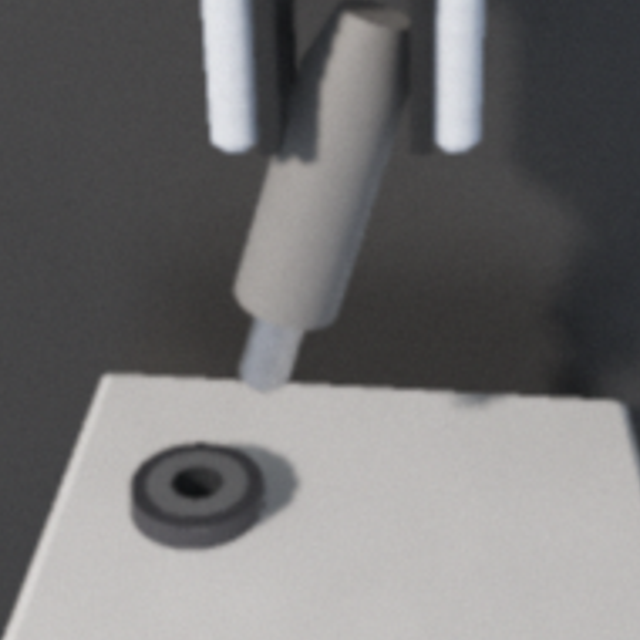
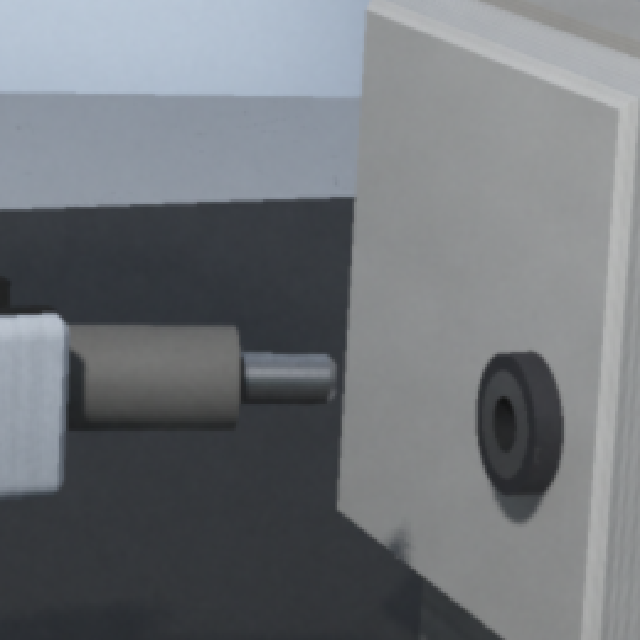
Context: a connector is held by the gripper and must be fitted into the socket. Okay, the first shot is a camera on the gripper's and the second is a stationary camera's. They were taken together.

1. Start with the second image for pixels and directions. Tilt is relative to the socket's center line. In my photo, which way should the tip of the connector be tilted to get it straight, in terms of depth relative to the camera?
Away from the camera
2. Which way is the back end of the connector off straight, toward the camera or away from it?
Away from the camera, by 13°.
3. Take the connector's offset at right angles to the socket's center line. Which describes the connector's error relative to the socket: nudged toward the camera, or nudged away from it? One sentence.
It's nudged away from the camera.
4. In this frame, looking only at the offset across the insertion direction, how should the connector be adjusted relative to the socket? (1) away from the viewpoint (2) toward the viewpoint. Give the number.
2
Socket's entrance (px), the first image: (197, 482)
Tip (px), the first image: (260, 381)
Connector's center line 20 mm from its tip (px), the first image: (308, 228)
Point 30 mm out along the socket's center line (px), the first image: (199, 261)
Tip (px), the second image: (333, 379)
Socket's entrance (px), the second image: (504, 424)
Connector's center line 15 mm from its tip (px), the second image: (197, 378)
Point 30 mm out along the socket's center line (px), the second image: (247, 438)
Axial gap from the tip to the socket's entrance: 17.5 mm
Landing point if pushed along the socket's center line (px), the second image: (479, 372)
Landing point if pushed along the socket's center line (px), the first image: (257, 507)
